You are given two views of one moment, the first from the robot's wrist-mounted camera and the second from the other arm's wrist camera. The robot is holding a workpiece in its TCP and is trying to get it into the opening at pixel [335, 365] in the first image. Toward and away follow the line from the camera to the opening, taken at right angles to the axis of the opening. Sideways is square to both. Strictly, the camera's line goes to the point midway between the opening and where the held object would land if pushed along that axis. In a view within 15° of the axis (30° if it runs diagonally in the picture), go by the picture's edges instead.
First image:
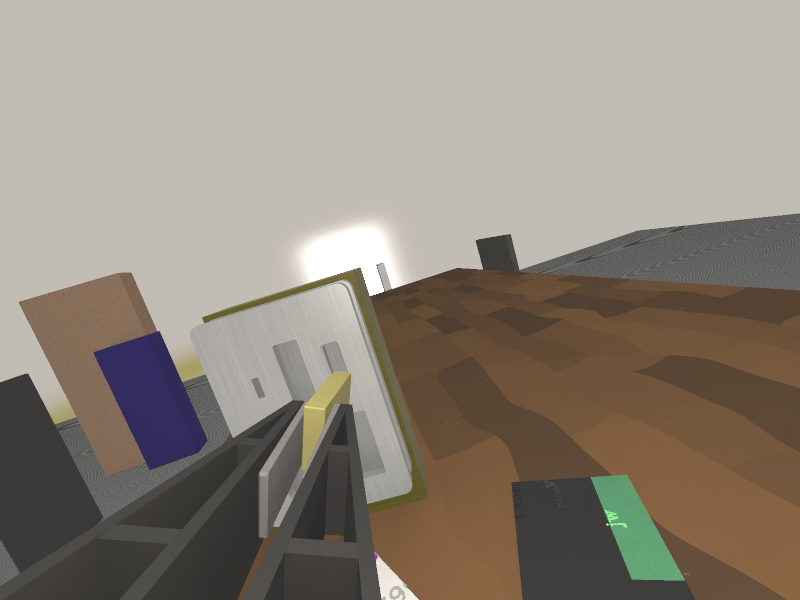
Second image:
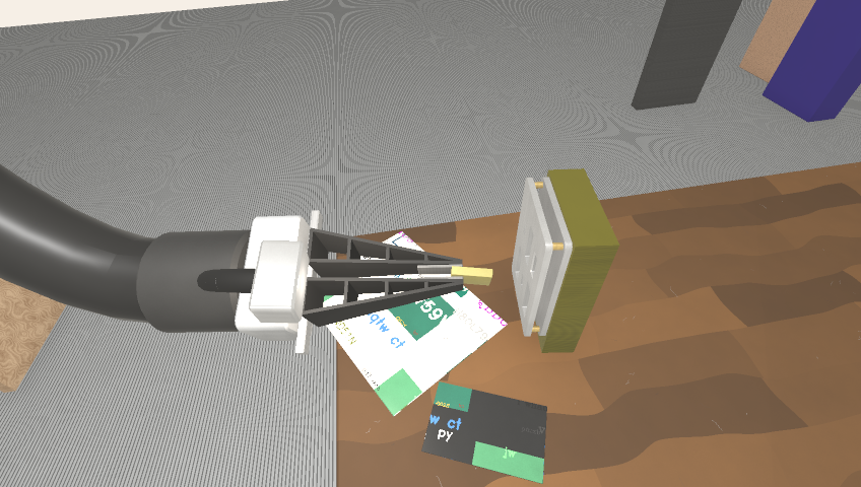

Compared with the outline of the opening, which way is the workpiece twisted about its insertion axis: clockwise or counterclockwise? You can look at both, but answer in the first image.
It's twisted clockwise.
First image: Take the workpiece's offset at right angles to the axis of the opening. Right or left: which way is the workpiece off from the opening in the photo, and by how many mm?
Right, 8 mm
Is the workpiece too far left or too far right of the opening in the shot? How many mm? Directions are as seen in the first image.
Right, 8 mm
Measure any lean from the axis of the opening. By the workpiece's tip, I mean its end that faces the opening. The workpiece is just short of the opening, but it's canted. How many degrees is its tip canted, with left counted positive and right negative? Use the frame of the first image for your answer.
-6°
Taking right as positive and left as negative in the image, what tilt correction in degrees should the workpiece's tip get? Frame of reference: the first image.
-6°
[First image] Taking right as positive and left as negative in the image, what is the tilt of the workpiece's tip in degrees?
6°
